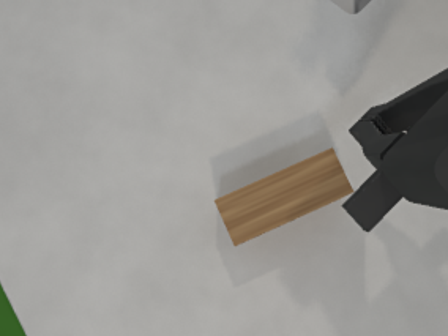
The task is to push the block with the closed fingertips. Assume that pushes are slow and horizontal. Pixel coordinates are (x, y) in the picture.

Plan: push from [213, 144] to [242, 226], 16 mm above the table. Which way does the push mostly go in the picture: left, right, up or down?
down

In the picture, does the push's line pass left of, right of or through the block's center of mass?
Left of it

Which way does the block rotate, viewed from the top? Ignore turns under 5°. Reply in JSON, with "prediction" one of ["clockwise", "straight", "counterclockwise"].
{"prediction": "counterclockwise"}
